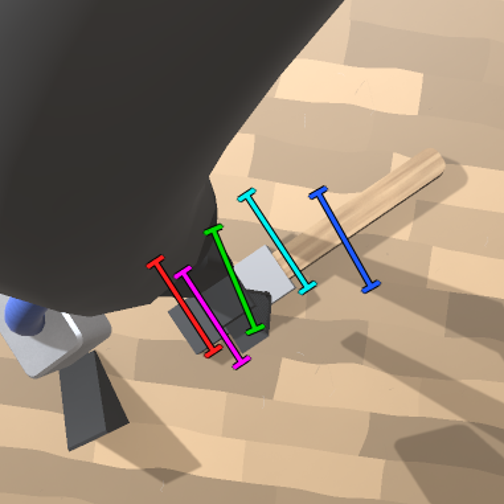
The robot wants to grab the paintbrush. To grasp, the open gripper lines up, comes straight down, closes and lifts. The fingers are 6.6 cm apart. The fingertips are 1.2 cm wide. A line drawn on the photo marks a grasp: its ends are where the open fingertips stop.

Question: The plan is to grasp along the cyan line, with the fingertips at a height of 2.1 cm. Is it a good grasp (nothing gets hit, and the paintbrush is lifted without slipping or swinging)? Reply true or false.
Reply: false
